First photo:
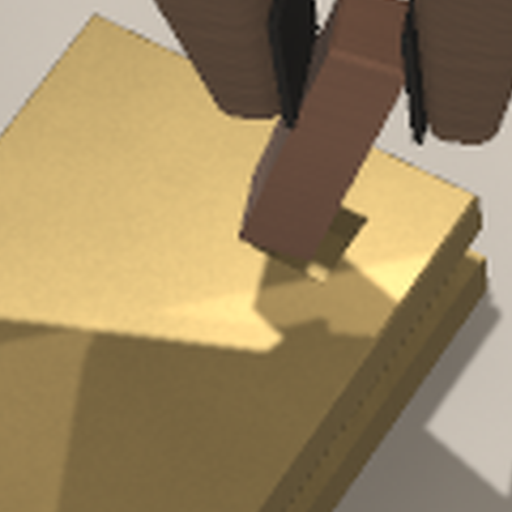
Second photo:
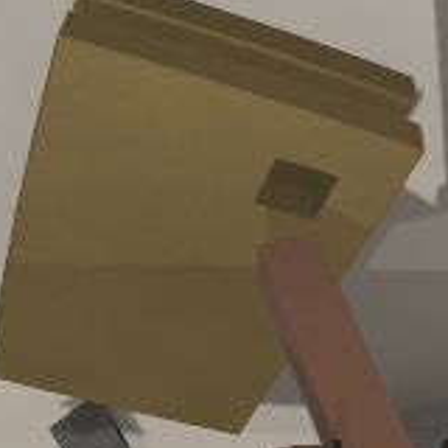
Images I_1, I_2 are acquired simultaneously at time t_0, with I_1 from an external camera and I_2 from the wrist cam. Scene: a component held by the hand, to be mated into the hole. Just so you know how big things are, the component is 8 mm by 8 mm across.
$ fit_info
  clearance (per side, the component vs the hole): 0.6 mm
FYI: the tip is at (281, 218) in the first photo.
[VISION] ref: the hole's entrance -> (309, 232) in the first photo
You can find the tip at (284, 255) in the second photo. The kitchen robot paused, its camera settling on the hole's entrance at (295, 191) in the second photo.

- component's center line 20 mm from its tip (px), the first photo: (321, 139)
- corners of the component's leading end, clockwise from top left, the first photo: (256, 180), (319, 198), (305, 257), (242, 238)
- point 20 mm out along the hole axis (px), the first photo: (290, 124)
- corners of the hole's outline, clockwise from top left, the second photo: (277, 158), (339, 177), (313, 221), (253, 204)
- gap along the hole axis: 8.6 mm
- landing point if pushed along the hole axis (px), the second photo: (285, 212)
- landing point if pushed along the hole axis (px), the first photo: (289, 263)
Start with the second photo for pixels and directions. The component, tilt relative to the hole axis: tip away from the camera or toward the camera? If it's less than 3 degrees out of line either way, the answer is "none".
toward
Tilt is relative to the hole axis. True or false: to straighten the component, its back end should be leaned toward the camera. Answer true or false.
true
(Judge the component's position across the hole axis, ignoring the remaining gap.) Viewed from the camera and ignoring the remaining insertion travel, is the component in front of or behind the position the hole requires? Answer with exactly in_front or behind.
behind
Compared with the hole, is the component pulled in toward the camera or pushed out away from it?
Pushed out
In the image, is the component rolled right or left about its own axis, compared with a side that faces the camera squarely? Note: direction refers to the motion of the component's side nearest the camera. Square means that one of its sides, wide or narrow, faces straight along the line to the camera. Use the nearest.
right
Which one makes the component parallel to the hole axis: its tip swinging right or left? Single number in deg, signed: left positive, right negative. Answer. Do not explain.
-19
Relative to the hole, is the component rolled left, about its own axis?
yes
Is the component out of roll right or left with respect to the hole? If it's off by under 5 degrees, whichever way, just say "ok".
left
